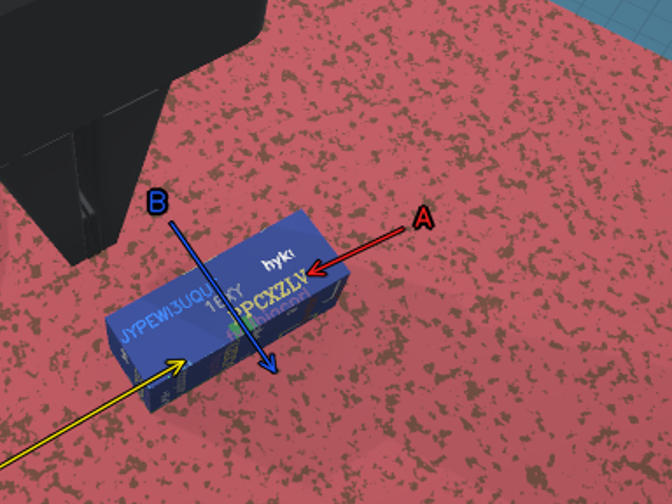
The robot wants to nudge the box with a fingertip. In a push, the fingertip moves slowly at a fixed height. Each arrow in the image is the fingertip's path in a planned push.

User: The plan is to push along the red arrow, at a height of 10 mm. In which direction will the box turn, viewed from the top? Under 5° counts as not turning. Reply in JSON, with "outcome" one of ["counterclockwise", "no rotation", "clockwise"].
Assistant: {"outcome": "no rotation"}
